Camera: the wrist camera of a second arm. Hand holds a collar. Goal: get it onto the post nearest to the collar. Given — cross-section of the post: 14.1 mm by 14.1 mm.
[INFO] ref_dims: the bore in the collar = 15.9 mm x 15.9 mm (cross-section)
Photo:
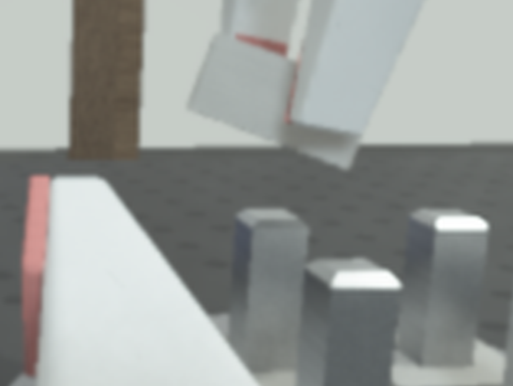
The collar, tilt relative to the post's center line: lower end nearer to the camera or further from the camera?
nearer

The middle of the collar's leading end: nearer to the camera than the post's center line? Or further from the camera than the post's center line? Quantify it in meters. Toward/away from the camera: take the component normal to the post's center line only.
Can't tell exactly from this view: probably between 0.018 m nearer and 0.001 m nearer. A closer look or another angle would help.

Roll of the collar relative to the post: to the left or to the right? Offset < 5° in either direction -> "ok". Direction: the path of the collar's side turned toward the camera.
left

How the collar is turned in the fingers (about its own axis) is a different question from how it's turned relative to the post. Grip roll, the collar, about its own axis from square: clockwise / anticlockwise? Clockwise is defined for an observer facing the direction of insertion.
clockwise

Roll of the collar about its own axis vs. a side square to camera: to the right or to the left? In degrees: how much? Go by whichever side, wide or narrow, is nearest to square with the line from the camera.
1° right

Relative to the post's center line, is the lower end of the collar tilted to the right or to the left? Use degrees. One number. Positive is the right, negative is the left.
-18

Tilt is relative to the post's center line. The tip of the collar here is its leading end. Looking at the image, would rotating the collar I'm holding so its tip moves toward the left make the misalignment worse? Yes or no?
Yes
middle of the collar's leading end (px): [265, 137]
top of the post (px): [271, 214]
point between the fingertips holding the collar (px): [278, 116]
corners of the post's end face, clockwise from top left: [245, 209], [284, 209], [298, 218], [258, 218]
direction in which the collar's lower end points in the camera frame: [-0.35, 0.93, 0.13]
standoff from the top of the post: 0.020 m
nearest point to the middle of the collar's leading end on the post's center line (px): [277, 136]
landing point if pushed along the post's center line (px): [260, 216]
